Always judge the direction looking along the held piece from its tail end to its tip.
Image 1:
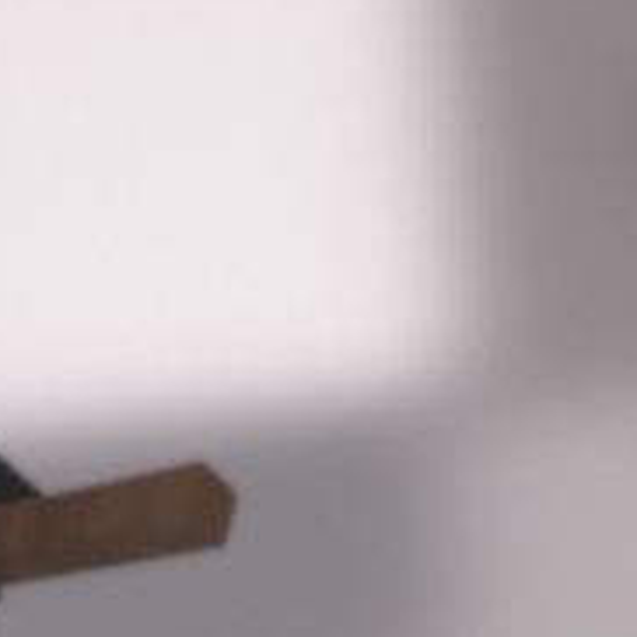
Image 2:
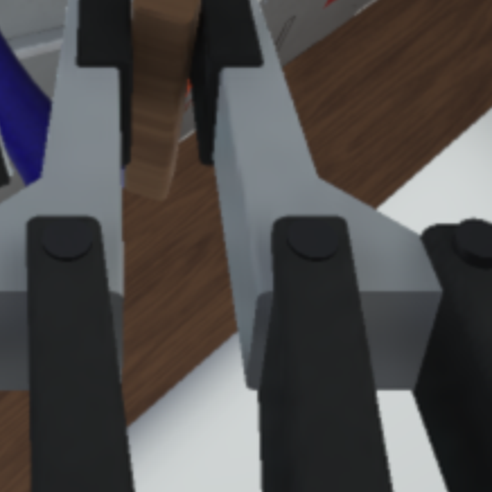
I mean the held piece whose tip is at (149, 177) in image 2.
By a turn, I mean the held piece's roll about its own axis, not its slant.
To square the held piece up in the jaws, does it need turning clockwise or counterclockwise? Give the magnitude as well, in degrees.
18° counterclockwise
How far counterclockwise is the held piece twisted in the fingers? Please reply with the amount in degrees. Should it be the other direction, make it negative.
-18
